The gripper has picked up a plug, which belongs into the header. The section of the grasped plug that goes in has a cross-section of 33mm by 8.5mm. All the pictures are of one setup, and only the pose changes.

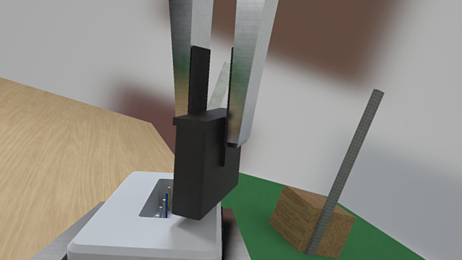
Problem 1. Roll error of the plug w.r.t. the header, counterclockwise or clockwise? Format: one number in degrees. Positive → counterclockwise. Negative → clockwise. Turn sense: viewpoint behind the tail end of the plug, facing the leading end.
-20
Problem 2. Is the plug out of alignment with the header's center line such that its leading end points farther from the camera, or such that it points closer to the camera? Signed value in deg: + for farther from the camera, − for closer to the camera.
0
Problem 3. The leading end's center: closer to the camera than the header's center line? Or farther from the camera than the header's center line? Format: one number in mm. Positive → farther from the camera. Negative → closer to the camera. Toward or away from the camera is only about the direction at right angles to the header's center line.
-7
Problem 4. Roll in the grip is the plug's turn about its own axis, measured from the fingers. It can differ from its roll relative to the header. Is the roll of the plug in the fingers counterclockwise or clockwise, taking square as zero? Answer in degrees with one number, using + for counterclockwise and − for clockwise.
0
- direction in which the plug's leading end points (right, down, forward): [-0.07, 0.98, 0.17]

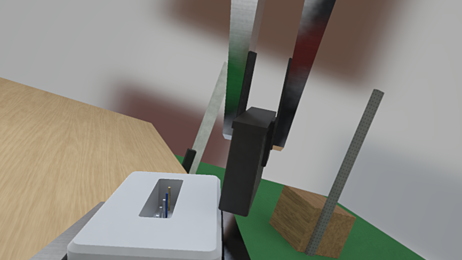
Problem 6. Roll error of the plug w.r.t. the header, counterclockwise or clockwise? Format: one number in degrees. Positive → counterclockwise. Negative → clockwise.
-14
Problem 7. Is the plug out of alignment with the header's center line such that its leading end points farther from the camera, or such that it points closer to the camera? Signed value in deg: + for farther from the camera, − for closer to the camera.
3
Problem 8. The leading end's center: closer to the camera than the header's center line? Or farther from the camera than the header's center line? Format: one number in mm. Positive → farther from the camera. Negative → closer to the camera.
0
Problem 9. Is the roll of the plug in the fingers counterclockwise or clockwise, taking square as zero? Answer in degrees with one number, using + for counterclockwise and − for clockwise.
0
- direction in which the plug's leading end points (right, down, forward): [-0.17, 0.96, 0.22]

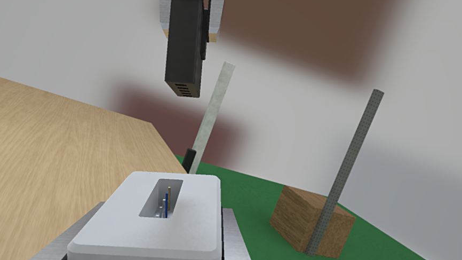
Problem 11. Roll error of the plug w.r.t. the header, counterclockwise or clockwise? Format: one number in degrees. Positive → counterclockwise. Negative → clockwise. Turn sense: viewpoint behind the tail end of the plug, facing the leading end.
0
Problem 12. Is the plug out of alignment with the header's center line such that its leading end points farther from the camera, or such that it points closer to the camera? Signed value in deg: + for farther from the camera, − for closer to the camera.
-11
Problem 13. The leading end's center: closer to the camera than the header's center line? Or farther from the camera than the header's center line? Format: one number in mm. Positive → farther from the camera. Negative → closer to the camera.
6
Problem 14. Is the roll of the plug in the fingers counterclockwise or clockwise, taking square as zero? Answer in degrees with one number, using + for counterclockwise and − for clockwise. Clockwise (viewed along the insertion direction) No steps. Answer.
0
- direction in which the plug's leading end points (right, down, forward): [-0.08, 1.00, -0.02]

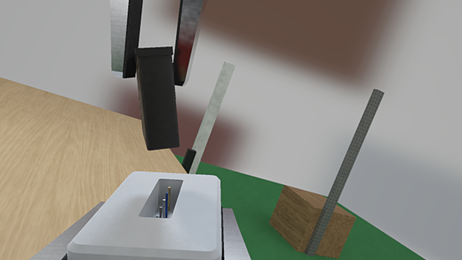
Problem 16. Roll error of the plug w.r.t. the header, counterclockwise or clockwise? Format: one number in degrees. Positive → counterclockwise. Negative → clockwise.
15
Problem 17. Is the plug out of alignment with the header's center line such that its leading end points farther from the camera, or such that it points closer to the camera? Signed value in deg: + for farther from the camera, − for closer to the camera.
-2
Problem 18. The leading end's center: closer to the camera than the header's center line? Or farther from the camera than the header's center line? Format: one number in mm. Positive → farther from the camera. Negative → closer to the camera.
-2
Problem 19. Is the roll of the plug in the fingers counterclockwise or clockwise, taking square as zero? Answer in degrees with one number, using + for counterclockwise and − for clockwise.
14
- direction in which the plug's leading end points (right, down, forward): [0.07, 0.99, 0.15]

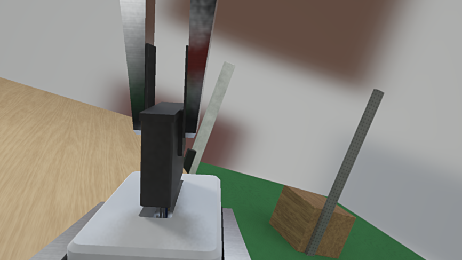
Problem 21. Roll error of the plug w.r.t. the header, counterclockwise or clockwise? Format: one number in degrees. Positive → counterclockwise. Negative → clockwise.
0
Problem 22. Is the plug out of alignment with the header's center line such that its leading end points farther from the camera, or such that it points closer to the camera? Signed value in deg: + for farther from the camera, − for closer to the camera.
0
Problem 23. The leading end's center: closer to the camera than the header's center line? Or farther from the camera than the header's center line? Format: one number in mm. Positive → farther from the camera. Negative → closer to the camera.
0
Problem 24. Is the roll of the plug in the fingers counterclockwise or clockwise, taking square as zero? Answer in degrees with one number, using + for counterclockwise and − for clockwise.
0
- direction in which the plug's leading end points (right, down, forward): [-0.05, 0.98, 0.17]

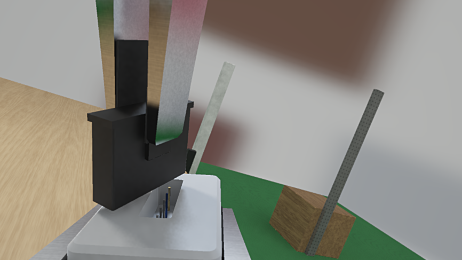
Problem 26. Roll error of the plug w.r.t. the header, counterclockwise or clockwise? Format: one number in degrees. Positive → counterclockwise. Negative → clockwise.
-30
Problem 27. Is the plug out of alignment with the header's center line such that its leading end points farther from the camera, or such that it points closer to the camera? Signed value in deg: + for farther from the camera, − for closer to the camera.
8
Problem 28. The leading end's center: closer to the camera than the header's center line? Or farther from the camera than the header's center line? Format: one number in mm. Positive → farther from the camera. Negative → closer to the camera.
0
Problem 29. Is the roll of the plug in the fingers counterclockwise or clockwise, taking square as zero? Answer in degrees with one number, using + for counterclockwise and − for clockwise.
0
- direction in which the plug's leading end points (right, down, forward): [-0.10, 0.95, 0.31]
